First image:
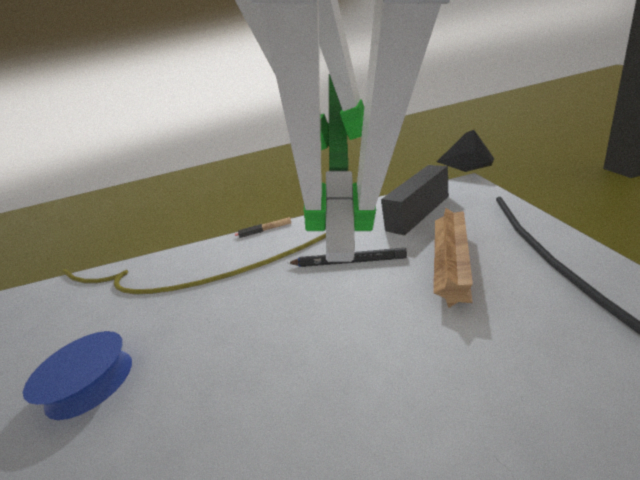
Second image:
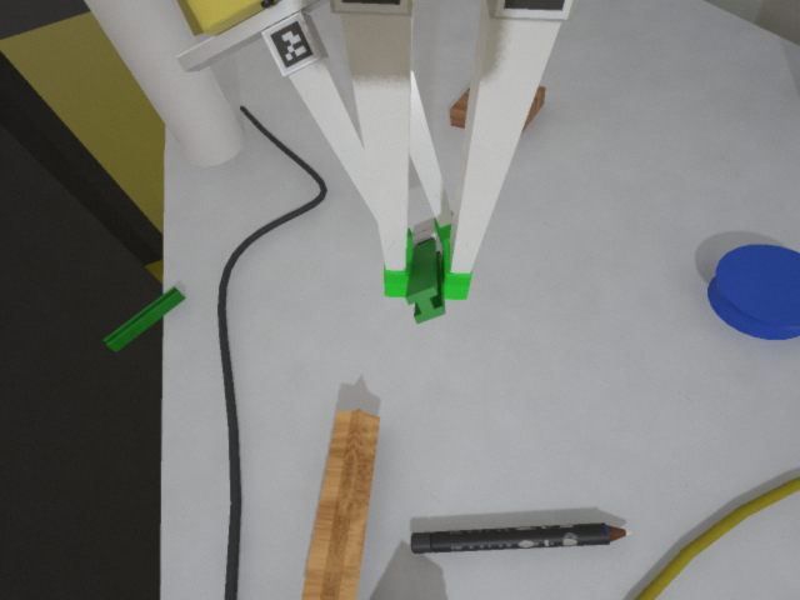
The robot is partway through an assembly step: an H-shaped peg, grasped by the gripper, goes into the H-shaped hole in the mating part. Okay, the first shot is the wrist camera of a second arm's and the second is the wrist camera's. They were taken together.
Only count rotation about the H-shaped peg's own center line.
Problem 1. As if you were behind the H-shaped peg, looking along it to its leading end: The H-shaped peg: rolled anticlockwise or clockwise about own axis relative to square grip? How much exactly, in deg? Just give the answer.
Anticlockwise, 25 deg
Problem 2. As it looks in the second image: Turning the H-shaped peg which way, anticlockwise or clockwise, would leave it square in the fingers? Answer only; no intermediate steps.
Clockwise
